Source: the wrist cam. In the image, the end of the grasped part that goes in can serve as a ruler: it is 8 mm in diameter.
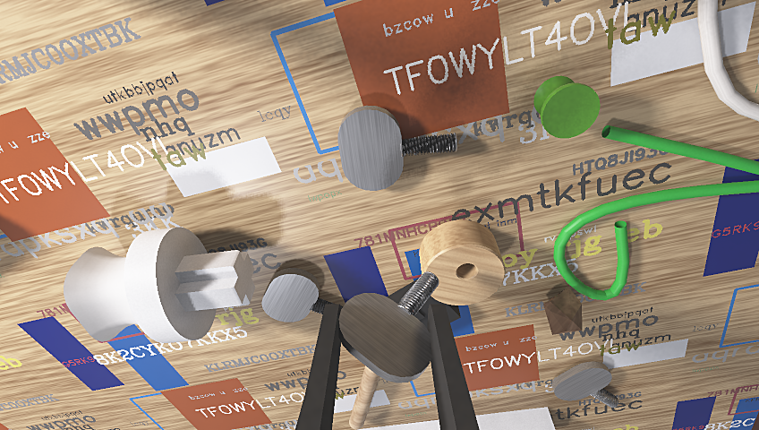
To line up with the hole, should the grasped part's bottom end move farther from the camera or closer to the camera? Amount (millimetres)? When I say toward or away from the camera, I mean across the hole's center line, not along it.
Farther, 12.7 mm

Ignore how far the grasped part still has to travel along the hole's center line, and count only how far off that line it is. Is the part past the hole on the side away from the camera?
No

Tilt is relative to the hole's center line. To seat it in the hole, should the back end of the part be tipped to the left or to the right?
right

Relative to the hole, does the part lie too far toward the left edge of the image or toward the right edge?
It lies too far toward the left edge.

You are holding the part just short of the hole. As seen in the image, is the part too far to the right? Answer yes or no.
No
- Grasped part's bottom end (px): (431, 279)
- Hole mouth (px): (466, 271)
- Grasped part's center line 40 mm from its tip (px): (375, 346)
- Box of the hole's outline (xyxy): [457, 264, 477, 279]
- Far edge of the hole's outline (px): (468, 278)
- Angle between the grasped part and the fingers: 36 degrees
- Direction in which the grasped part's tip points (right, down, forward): [0.56, -0.48, 0.67]
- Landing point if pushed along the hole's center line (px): (427, 256)
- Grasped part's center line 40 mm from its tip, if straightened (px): (443, 363)
